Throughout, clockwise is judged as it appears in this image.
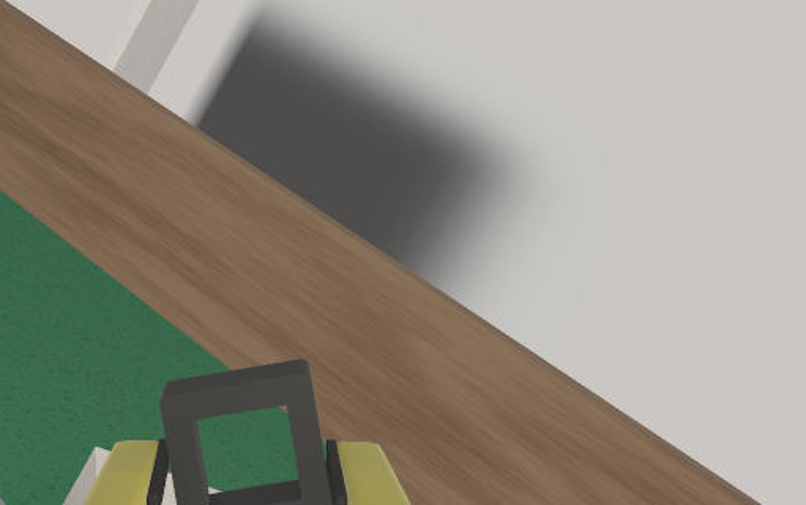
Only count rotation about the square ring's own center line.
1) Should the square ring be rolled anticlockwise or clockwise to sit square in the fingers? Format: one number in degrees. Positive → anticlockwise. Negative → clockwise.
-10
